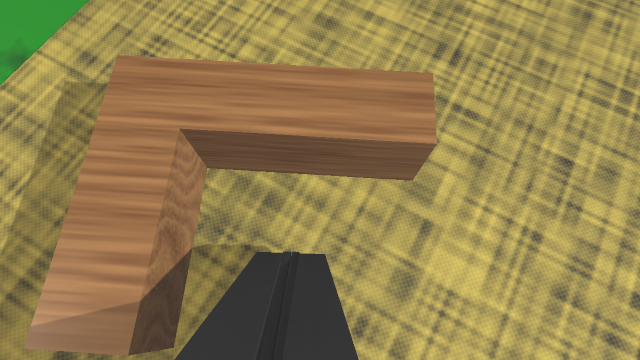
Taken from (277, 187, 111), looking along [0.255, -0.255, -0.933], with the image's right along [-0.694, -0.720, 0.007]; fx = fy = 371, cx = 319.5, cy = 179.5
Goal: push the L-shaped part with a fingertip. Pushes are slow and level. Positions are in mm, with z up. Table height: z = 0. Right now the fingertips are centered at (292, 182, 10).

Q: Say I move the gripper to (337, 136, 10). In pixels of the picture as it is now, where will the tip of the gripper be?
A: (304, 69)

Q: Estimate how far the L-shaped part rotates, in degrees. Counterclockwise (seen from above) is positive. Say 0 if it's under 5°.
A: 27
